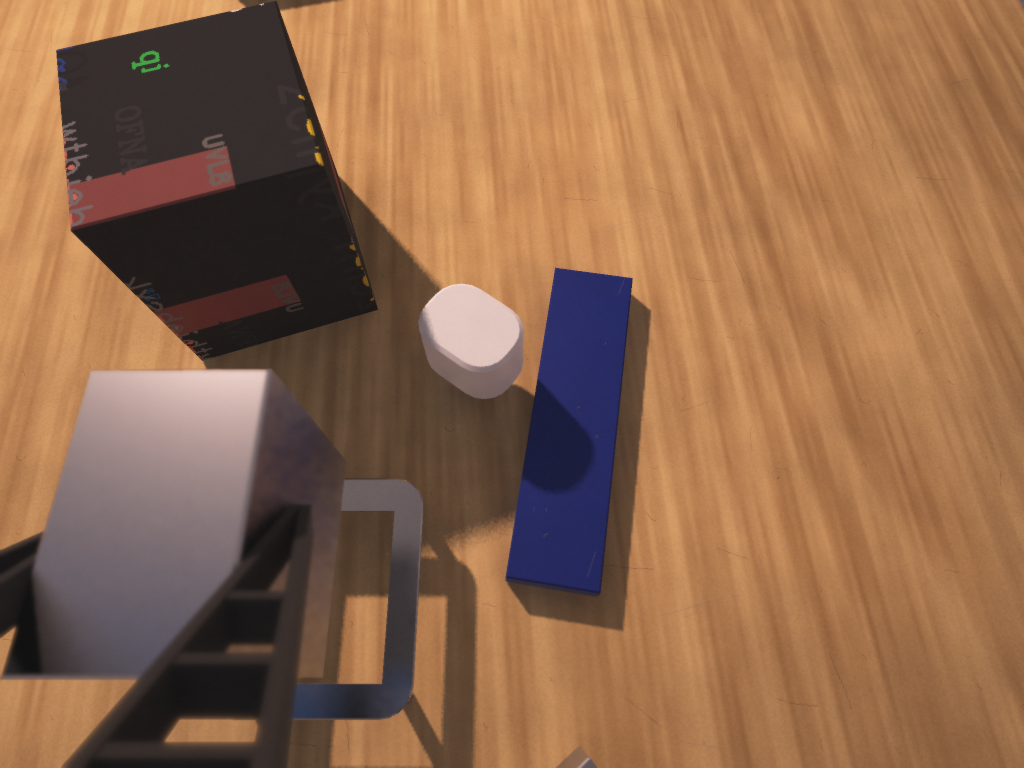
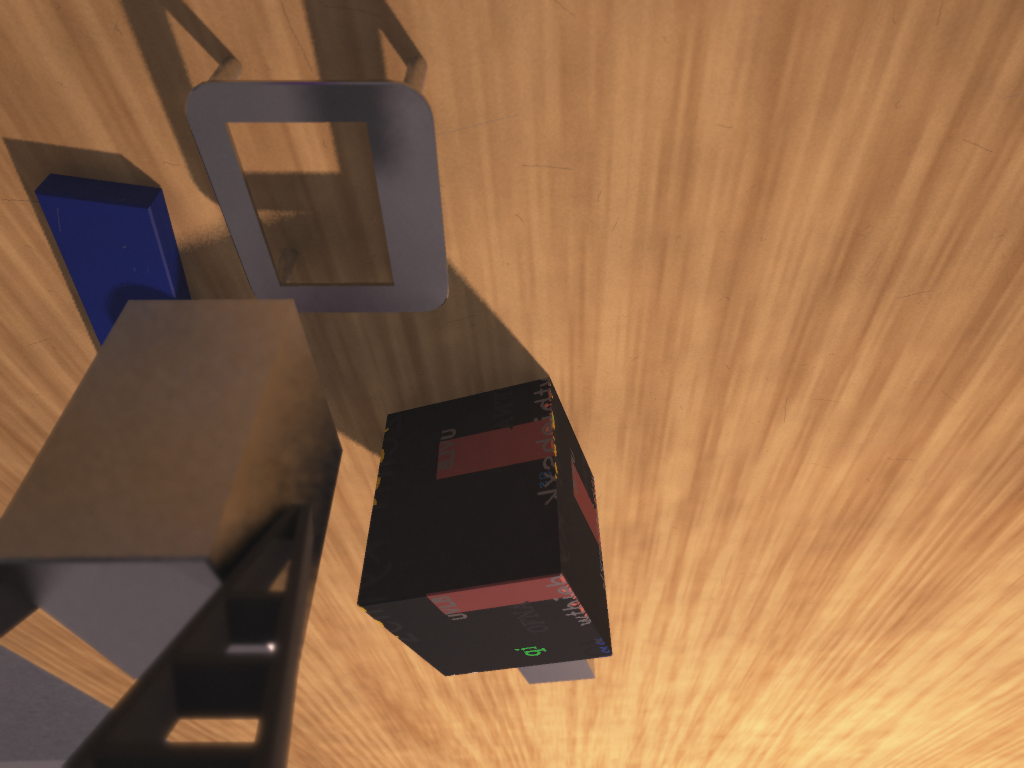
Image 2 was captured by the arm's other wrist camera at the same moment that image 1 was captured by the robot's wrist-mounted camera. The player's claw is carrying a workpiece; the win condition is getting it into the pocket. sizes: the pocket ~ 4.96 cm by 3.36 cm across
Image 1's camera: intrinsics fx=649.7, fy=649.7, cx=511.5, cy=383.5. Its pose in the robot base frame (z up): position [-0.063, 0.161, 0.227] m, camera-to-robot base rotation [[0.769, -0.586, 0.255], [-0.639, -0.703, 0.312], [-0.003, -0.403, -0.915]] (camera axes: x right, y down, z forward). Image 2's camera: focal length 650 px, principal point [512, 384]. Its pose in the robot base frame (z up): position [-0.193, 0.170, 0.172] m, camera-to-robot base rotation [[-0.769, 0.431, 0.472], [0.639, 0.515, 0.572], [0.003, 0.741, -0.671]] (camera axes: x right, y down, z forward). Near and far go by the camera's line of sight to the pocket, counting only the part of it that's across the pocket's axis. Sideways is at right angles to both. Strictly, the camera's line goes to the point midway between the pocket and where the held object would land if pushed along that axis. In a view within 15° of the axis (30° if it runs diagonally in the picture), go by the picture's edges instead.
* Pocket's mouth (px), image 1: [332, 592]
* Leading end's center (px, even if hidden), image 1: [268, 562]
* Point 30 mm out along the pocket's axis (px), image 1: [303, 580]
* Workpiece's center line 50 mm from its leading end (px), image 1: [147, 508]
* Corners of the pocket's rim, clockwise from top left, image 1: [288, 511], [394, 510], [381, 683], [264, 683]
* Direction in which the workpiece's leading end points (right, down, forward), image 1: [0.01, 0.41, 0.91]
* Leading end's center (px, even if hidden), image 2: [250, 382]
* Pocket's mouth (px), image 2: [318, 212]
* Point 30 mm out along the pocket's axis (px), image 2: [293, 285]
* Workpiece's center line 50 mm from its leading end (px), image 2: [163, 629]
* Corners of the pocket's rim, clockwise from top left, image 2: [224, 122], [366, 122], [394, 286], [279, 286]
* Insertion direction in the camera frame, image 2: [0.00, -0.74, 0.67]
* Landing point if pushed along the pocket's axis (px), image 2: [311, 212]
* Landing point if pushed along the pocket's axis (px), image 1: [338, 593]
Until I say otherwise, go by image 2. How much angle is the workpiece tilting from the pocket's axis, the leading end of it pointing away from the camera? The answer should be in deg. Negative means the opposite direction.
0
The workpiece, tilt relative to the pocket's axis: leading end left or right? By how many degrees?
0 degrees
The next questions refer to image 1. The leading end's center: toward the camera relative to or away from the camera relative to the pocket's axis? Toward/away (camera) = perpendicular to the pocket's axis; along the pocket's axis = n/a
Toward
